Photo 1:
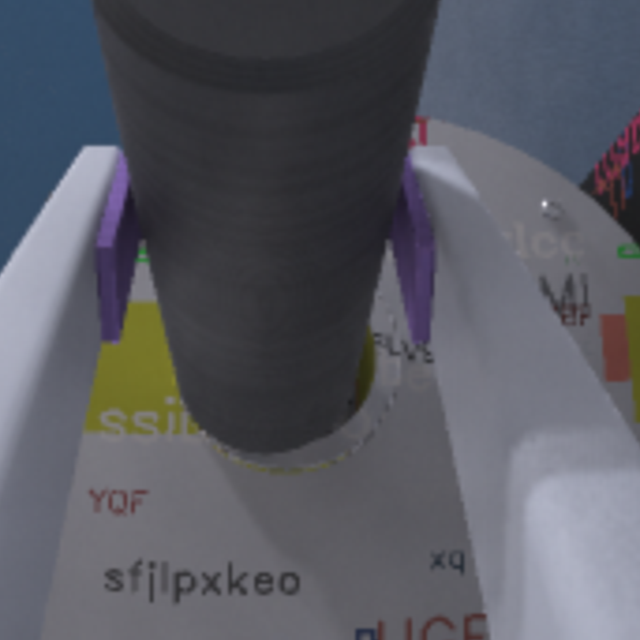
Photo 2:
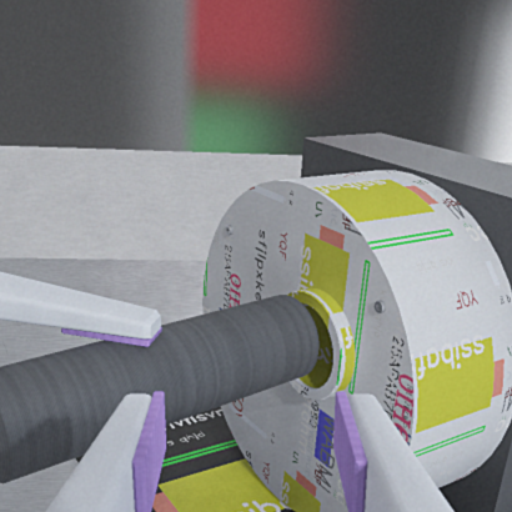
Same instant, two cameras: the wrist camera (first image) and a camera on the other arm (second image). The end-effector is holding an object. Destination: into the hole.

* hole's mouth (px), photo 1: [286, 355]
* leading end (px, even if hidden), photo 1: [265, 371]
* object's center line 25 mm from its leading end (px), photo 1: [265, 321]
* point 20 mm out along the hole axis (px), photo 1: [289, 330]
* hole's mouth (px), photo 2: [305, 346]
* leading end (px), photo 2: [292, 335]
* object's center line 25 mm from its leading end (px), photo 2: [240, 351]
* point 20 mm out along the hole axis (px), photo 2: [260, 357]
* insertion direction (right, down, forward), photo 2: [0.84, -0.20, 0.51]
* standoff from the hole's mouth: 4 mm
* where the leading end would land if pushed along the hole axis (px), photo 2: [300, 333]
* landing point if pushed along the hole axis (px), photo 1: [265, 375]
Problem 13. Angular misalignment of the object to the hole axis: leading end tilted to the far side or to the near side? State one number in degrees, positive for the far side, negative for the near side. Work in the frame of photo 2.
6
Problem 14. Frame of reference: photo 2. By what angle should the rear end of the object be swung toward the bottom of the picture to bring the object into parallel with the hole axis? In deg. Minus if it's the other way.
-3
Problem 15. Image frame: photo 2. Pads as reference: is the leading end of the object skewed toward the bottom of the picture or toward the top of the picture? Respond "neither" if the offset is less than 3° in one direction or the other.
neither
